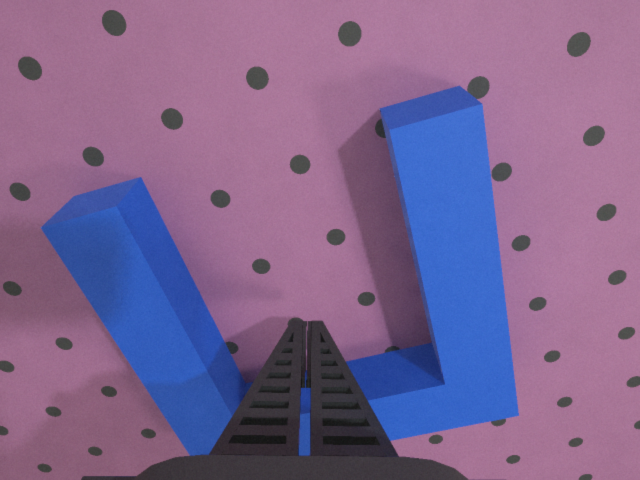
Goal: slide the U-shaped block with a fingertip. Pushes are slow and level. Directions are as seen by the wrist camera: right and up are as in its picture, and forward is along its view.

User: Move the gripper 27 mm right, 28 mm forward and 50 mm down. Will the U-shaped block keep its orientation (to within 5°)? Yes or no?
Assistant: Yes
